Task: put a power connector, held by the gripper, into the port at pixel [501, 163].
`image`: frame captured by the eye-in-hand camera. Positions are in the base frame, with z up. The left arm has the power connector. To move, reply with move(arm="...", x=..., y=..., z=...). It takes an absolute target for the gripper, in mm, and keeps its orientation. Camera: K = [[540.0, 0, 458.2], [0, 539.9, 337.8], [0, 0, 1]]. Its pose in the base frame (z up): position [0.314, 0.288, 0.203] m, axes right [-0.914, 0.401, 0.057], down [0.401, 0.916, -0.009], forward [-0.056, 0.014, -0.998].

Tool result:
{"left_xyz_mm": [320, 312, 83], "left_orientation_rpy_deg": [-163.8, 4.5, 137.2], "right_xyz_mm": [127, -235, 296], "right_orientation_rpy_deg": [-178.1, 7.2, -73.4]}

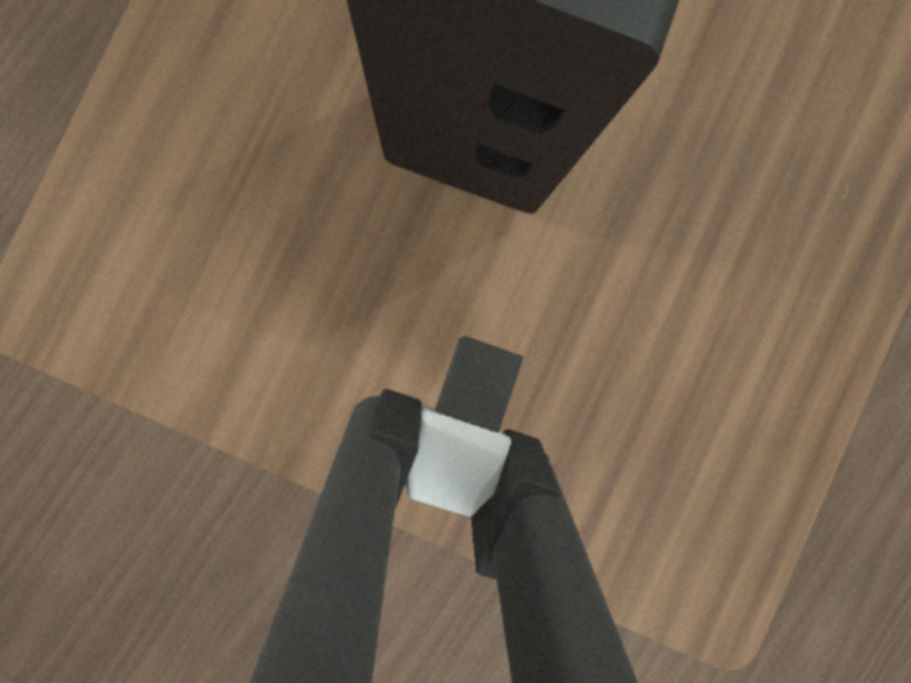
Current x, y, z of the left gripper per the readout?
[320, 312, 83]

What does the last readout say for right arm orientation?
[-178.1, 7.2, -73.4]

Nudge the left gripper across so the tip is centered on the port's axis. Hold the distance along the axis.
move(arm="left", x=327, y=305, z=72)

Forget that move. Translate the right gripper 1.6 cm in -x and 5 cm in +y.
move(arm="right", x=111, y=-185, z=296)
